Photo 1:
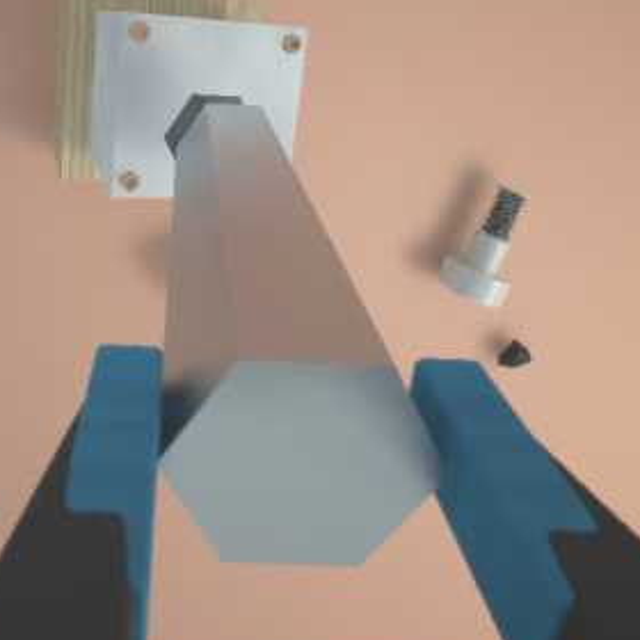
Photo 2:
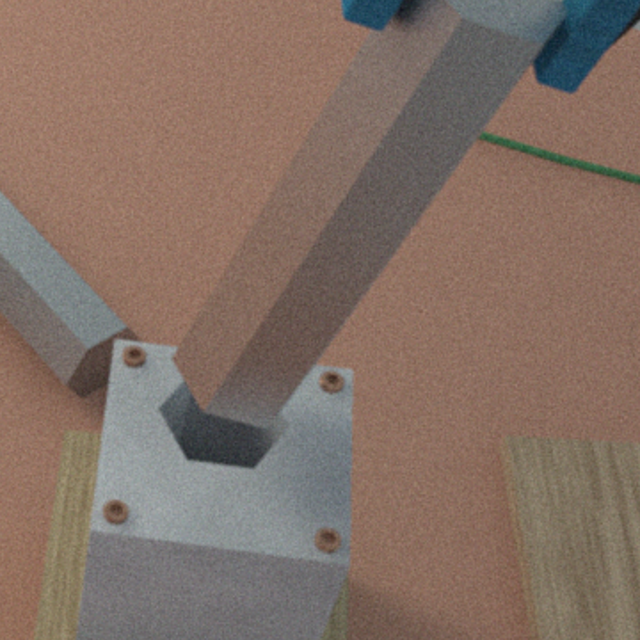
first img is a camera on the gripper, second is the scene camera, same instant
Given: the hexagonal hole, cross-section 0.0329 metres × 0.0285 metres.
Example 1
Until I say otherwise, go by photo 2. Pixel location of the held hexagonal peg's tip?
[233, 375]
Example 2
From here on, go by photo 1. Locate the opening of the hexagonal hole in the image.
[212, 138]
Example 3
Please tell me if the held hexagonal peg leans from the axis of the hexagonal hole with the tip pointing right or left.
right
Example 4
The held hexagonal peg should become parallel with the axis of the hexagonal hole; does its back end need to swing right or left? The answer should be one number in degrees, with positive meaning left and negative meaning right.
-15.8
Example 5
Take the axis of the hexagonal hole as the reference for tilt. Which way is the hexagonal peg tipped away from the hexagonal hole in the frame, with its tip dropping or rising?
rising
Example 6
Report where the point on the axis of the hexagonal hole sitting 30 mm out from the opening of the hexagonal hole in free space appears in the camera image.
[245, 160]
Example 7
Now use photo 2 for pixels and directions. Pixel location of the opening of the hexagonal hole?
[223, 417]
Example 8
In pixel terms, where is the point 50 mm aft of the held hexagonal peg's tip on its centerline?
[326, 235]
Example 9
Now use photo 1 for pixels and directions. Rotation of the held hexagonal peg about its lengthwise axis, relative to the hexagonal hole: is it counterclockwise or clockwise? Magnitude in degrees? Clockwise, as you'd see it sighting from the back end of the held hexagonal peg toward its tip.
counterclockwise, 3.1°
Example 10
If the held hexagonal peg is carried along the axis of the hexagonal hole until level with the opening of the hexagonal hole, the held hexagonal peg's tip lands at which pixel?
[212, 138]
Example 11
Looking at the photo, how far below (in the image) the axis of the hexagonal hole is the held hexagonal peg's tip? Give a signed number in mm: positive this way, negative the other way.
0.0
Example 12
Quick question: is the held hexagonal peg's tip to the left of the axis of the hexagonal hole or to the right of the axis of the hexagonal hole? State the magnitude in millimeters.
0.0 mm
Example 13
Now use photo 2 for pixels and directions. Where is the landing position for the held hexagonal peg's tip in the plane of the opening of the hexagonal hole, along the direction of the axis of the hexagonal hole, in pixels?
[223, 417]
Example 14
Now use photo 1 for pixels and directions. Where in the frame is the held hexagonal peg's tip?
[230, 150]
